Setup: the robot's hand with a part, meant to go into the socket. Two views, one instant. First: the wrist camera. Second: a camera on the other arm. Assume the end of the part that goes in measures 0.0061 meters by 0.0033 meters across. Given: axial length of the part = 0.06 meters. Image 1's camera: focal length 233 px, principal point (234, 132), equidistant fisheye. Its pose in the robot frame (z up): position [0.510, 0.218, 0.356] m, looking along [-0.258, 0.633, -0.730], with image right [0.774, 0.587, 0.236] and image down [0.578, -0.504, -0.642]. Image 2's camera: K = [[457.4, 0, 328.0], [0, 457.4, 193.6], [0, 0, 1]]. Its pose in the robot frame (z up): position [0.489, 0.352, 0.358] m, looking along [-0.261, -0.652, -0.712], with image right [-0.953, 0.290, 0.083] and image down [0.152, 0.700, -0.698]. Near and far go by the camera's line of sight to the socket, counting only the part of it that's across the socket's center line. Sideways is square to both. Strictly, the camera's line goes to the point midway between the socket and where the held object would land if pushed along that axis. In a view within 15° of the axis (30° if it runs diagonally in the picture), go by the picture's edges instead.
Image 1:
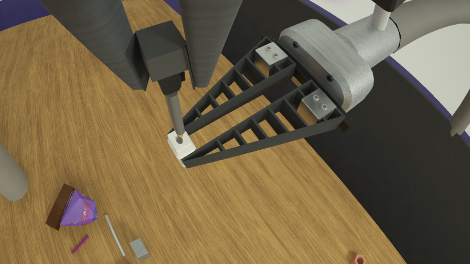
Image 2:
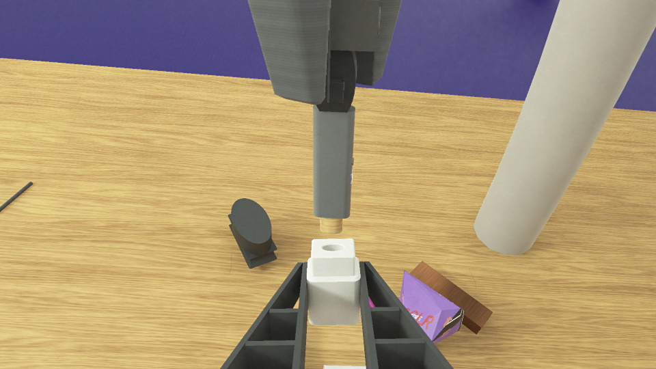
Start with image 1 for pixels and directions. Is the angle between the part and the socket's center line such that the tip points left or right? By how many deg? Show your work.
Tip at (179, 132)
50 mm back along its center line: (164, 61)
If it were straight, that would be at (153, 69)
The difference has a component of 13.1 px right
At about 2.88 px/mm, that's 13.1 / 2.88 = 4.5 mm
Its back end leans asin(4.5 / 50) = 5° that way, so its tip points left
Answer: 5° left
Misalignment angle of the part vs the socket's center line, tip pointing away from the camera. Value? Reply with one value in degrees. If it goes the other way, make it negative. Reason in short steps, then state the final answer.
Tip at (179, 132)
50 mm back along its center line: (164, 61)
If it were straight, that would be at (153, 69)
The difference has a component of 4.3 px away from the camera
At about 1.99 px/mm, that's 4.3 / 1.99 = 2.2 mm
Its back end leans asin(2.2 / 50) = 3° that way, so its tip points towards the camera
Answer: -3
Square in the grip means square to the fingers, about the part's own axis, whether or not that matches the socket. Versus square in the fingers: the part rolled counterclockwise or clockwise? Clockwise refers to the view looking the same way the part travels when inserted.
counterclockwise
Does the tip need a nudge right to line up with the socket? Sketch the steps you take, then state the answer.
Tip at (179, 132), socket at (178, 138)
Gap along the axis ≈ 6.5 mm
Pushed straight in, it lands at (181, 138)
Its miss has a component of 3.2 px right
Scale that way ≈ 1.81 px/mm
Offset = 3.2 / 1.81 = 1.8 mm
Answer: no
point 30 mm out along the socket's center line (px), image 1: (165, 110)
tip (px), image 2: (331, 230)
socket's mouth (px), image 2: (333, 247)
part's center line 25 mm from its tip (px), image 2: (333, 148)
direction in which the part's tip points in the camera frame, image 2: [-0.02, 0.85, 0.53]
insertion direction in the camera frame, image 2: [0.02, 0.89, 0.45]
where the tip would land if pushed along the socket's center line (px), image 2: (331, 250)
